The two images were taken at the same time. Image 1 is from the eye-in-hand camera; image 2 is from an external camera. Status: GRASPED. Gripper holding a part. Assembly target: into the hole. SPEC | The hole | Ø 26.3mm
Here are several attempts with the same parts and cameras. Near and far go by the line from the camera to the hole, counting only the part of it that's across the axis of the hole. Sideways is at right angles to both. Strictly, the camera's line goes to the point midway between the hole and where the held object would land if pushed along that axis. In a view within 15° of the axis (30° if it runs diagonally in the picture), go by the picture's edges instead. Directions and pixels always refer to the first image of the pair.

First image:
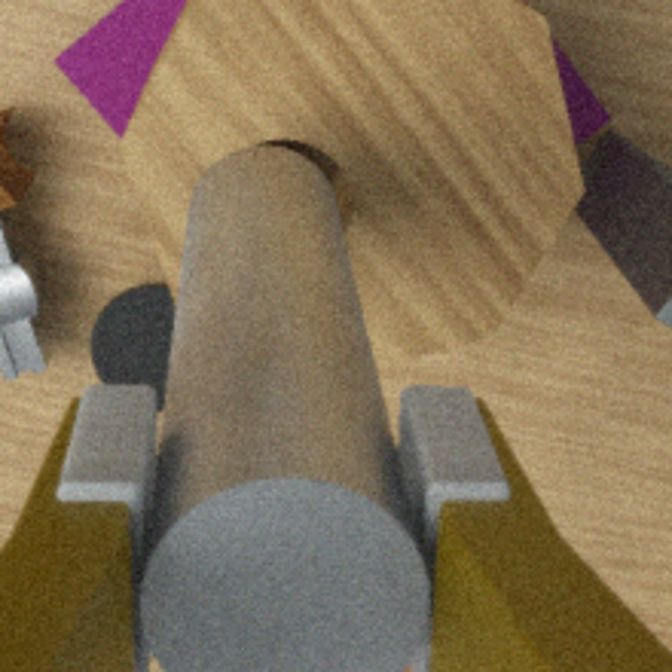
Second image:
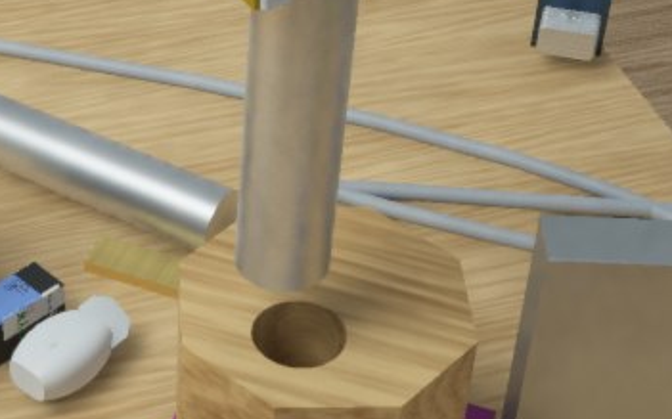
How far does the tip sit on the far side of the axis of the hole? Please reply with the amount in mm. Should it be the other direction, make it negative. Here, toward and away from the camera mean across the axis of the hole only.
-5.3

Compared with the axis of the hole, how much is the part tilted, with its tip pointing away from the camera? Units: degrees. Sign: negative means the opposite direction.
0

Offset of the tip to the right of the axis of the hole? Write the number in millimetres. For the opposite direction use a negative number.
-3.5

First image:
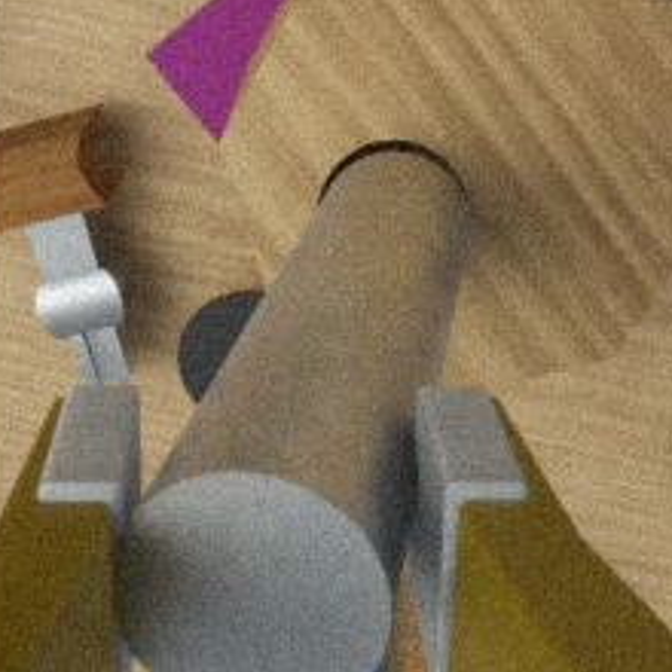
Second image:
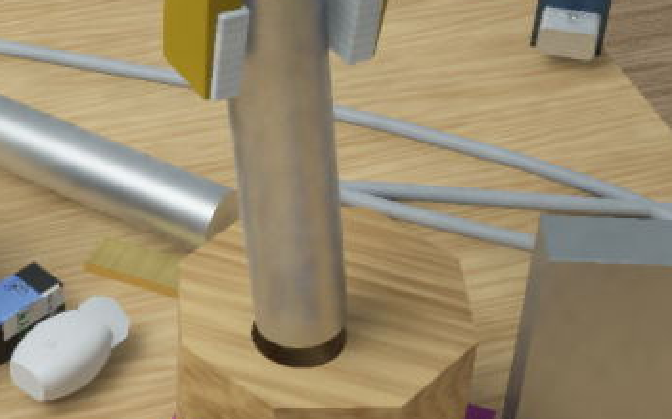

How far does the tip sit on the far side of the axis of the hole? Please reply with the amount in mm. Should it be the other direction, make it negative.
-0.2

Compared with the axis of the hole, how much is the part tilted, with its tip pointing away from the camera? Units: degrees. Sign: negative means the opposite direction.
1

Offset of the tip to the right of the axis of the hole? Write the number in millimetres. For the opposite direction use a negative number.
0.2

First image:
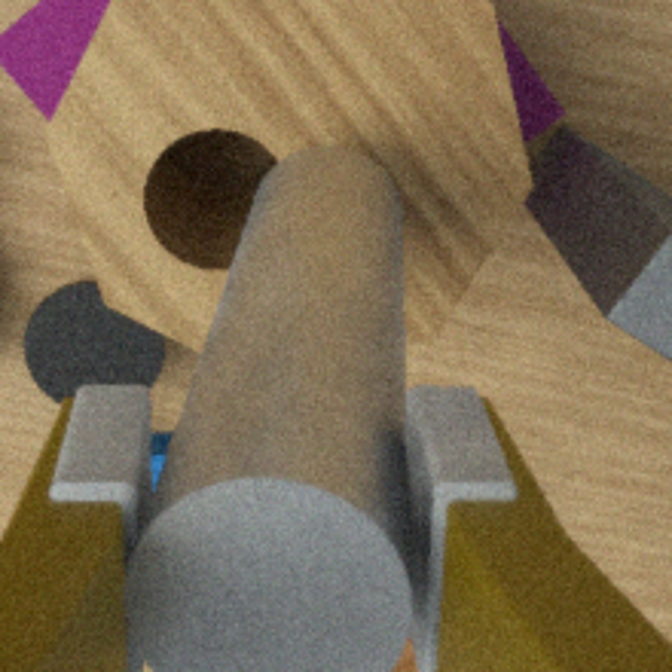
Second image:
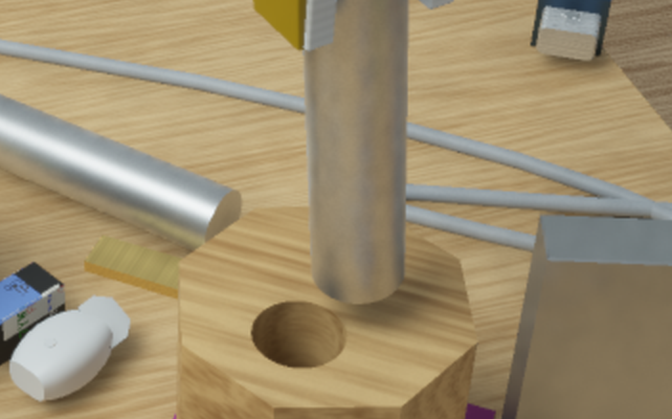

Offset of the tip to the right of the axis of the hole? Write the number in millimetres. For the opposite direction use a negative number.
19.0

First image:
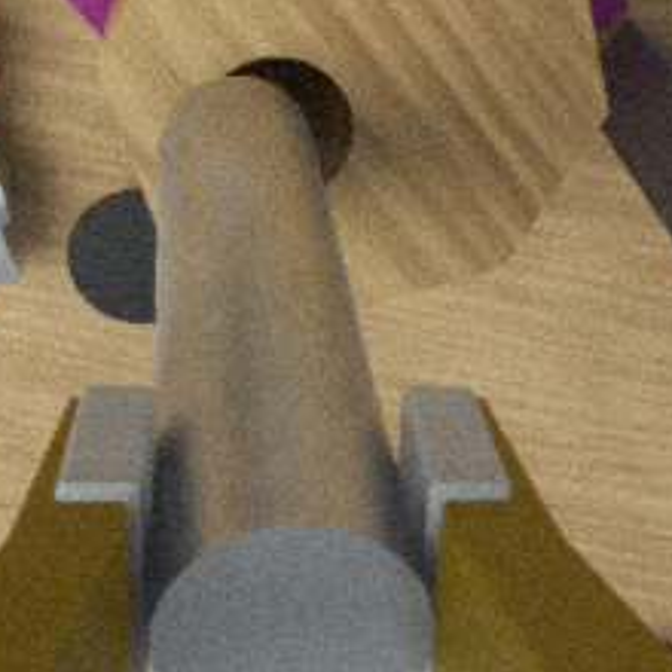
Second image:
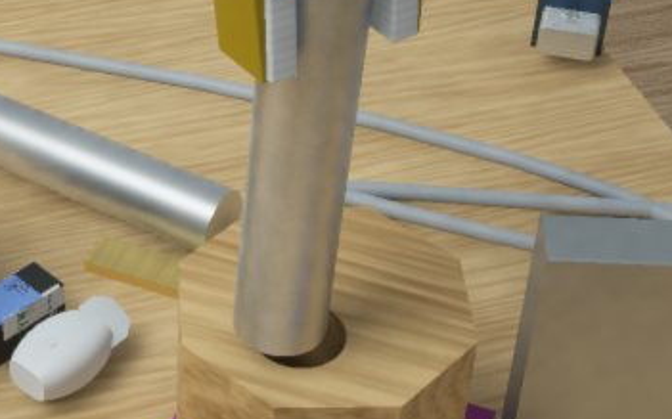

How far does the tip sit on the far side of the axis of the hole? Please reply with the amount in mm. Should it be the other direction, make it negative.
0.2

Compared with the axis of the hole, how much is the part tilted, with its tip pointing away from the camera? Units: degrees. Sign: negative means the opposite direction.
0

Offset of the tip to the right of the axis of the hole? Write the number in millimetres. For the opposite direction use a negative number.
-6.9

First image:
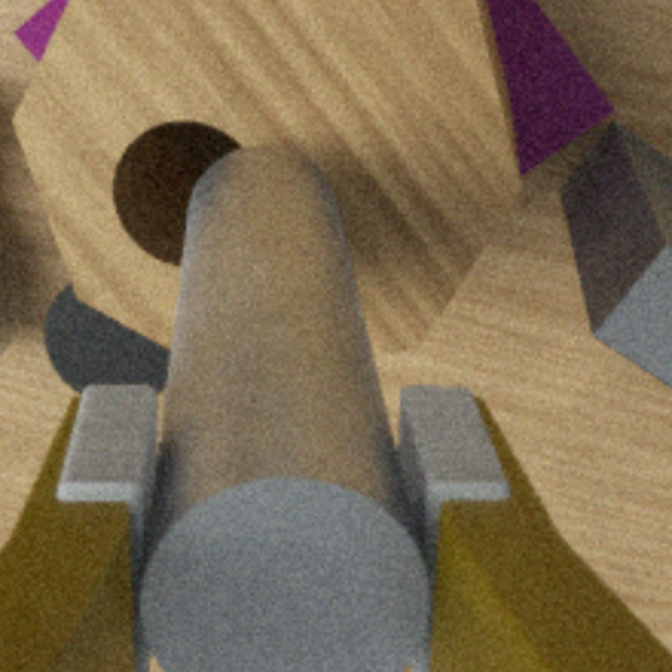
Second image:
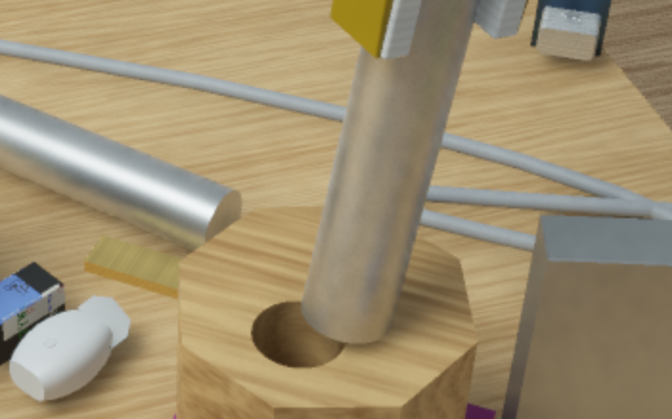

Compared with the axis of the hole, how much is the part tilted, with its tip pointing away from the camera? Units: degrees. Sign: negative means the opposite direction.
5

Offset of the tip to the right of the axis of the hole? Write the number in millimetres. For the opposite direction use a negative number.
13.2
